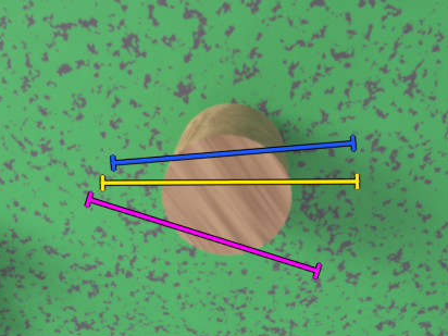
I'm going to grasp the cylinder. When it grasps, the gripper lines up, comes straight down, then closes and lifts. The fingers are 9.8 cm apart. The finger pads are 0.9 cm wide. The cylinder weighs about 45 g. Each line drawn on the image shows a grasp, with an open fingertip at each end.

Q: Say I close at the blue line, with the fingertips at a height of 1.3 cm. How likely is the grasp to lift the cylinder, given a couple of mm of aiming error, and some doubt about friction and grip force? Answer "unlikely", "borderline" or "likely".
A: likely
